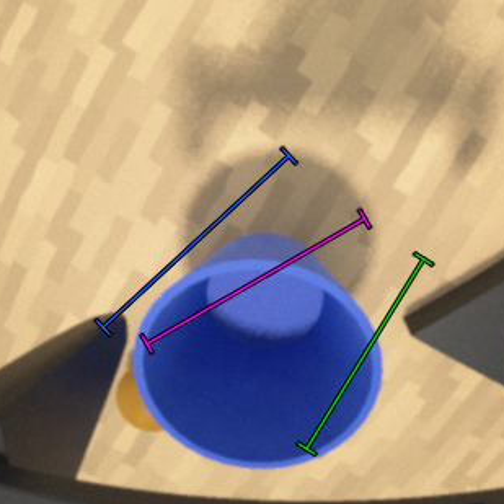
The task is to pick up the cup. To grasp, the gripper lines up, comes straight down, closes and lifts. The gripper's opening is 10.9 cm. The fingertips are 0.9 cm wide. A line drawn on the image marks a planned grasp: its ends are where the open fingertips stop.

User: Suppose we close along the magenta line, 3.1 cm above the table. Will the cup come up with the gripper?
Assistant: Yes
